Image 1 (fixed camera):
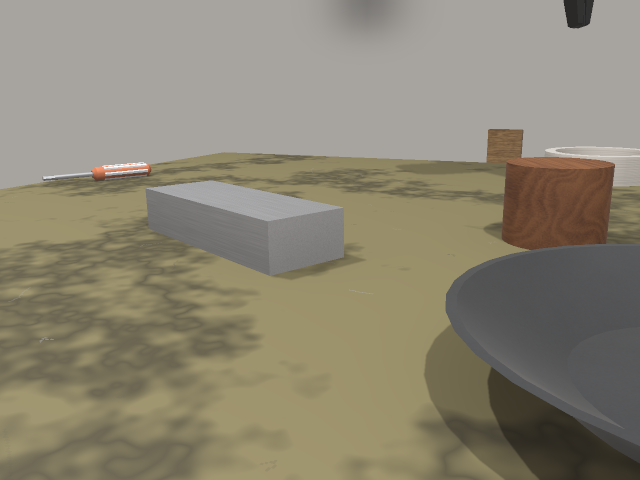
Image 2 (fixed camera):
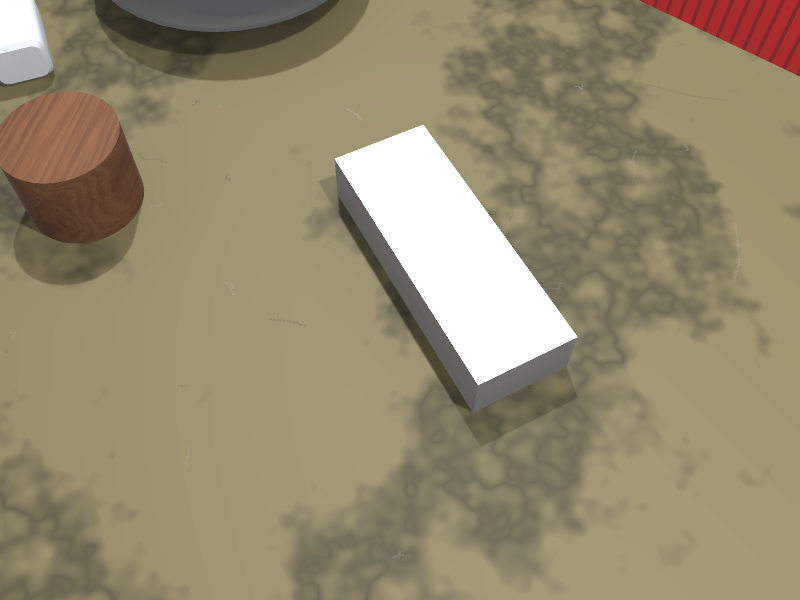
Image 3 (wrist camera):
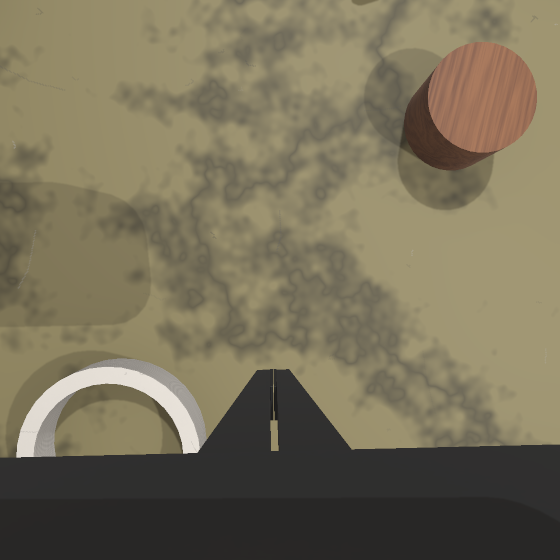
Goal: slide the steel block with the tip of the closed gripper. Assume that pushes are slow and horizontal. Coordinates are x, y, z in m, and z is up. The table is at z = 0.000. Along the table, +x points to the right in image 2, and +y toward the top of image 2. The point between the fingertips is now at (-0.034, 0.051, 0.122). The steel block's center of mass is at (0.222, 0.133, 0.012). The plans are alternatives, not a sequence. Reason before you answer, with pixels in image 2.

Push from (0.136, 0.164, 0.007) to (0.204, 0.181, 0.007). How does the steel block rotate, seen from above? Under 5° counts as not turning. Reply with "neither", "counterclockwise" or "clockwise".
Center of mass: (446, 259)
Path: (253, 207) to (403, 179)
Looking along the push, its line passes 0.051 m left of the center of mass.
Pushing on the left turns it clockwise.
Answer: clockwise

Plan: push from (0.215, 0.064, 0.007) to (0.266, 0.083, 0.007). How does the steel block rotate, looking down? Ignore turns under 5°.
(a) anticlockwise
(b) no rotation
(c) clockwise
Center of mass: (446, 259)
Path: (432, 412) to (559, 368)
Looking along the push, its line passes 0.062 m right of the center of mass.
Pushing on the right turns it counterclockwise.
Answer: a

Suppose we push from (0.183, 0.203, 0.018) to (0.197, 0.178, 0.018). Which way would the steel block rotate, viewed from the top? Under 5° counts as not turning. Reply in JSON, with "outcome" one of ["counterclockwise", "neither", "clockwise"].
Center of mass: (446, 259)
Path: (358, 127) to (389, 169)
Looking along the push, its line passes 0.001 m left of the center of mass.
That leaves almost no lever to turn it.
Answer: {"outcome": "neither"}

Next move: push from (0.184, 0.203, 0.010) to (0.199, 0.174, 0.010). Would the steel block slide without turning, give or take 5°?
Center of mass: (446, 259)
Path: (361, 138) to (393, 186)
Looking along the push, its line passes 0.001 m right of the center of mass.
That leaves almost no lever to turn it.
Answer: Yes
